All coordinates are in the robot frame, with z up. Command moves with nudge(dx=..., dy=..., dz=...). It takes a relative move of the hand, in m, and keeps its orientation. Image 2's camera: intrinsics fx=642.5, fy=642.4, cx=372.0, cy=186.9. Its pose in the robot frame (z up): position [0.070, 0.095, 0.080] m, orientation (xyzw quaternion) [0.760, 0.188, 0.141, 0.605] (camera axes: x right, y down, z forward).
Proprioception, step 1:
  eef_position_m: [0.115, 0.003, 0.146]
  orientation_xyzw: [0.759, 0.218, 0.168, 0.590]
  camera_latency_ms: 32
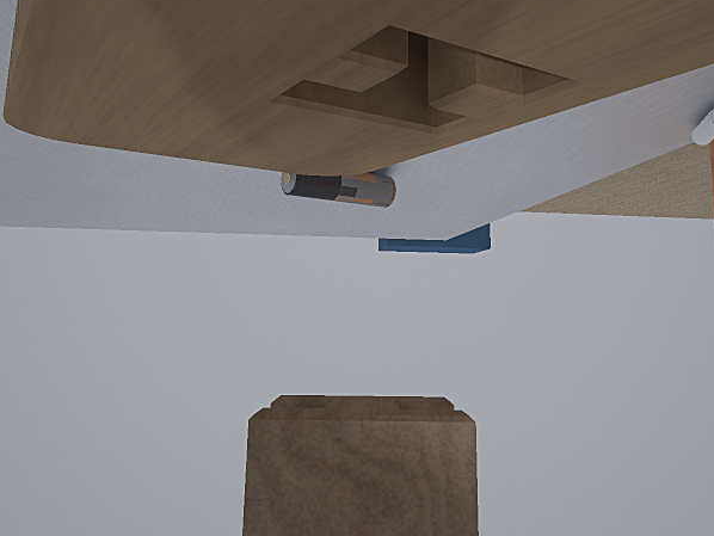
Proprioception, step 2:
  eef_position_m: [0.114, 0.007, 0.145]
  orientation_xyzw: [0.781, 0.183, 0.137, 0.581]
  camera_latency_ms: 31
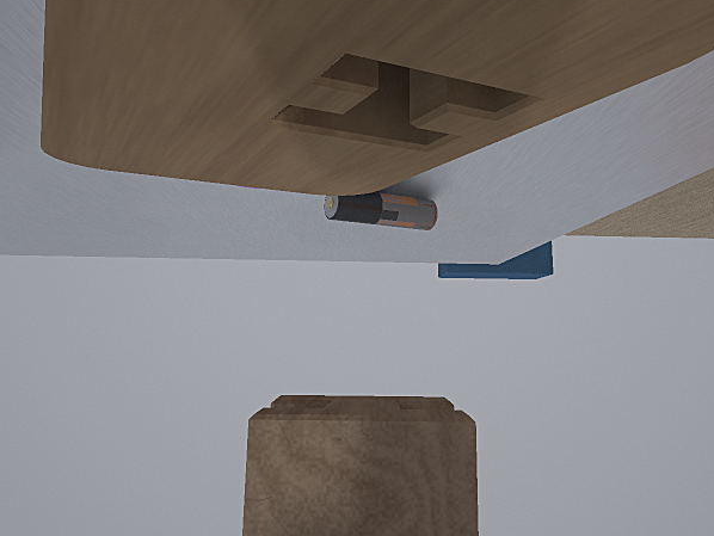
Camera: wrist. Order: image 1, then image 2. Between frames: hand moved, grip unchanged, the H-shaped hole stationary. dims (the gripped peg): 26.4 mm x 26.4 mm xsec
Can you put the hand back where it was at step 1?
nudge(dx=0.001, dy=-0.004, dz=0.001)
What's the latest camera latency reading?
31 ms
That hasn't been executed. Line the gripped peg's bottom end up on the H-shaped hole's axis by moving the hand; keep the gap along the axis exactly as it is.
nudge(dx=0.000, dy=0.009, dz=0.000)
